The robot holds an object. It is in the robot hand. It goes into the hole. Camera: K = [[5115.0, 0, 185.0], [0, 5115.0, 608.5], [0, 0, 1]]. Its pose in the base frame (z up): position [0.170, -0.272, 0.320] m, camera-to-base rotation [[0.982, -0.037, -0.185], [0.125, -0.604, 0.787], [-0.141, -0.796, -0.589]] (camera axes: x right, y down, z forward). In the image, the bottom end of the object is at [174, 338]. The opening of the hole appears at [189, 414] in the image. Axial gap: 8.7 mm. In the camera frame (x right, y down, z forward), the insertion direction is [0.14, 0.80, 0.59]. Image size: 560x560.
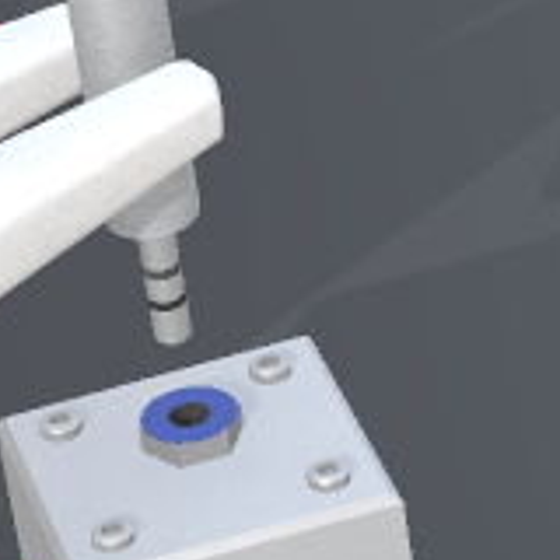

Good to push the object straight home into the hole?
Yes. It's lined up and straight, so slide it straight in.
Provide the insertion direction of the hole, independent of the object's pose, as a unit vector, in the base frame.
[0.00, 0.00, -1.00]
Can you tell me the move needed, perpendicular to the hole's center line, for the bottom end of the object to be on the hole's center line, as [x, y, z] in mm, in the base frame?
[0.2, -0.2, 0.0]
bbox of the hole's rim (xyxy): [168, 402, 210, 427]
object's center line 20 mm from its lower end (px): [143, 158]
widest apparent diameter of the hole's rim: 43 px
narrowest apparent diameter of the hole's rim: 24 px
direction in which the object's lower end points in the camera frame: [0.14, 0.80, 0.59]
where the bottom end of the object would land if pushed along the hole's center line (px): [187, 414]
